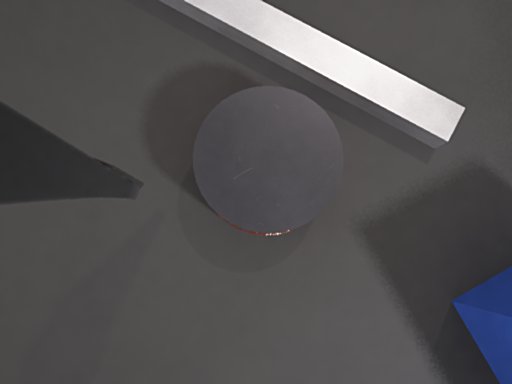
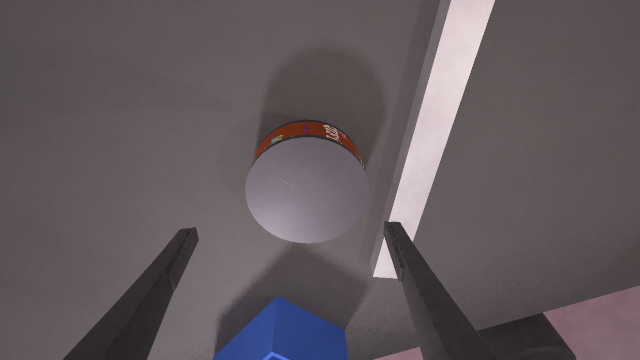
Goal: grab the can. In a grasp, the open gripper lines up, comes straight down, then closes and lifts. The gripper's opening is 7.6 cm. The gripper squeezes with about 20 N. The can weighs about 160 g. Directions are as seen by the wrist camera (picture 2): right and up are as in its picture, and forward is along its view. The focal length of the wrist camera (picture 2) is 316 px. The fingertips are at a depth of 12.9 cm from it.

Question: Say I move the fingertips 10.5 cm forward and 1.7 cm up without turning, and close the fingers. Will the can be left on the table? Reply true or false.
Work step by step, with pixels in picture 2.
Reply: Open fingertips: [252, 186] and [354, 183]
Their height above the table: 1.7 cm
Way in: a finger hits the can at [358, 192].
Answer: true

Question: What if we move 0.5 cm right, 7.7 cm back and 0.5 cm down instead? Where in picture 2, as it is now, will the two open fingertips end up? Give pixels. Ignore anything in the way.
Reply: [45, 344] and [508, 327]

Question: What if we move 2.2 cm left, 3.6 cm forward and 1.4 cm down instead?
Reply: [183, 248] and [328, 244]

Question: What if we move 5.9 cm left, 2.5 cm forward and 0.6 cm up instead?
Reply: [95, 212] and [252, 207]
